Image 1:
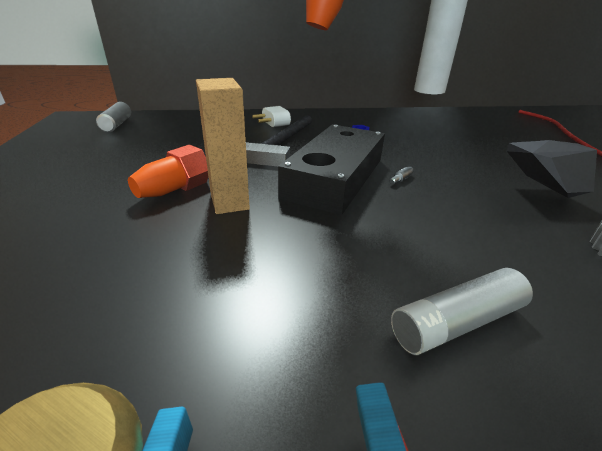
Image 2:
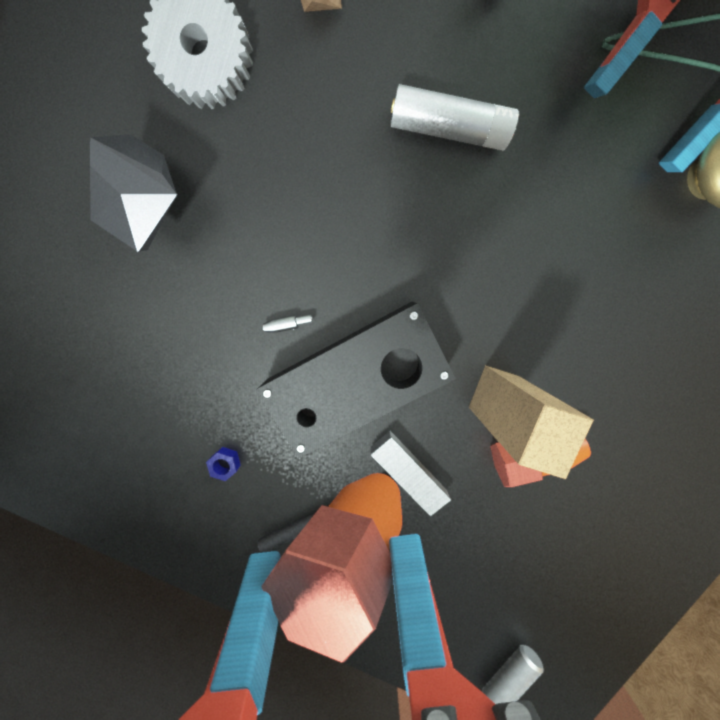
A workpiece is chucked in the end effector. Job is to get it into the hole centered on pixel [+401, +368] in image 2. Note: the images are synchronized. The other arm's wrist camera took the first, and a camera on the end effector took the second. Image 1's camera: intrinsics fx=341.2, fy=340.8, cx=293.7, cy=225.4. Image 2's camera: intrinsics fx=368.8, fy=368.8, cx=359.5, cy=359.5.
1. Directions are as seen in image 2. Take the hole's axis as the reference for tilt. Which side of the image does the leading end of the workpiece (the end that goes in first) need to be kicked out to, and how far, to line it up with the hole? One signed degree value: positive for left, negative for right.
20°
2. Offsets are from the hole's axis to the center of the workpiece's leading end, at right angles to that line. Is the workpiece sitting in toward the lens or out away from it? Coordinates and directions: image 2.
out
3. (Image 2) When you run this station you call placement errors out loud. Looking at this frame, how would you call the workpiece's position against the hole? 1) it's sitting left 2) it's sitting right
1
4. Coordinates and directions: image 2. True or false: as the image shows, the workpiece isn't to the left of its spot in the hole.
False
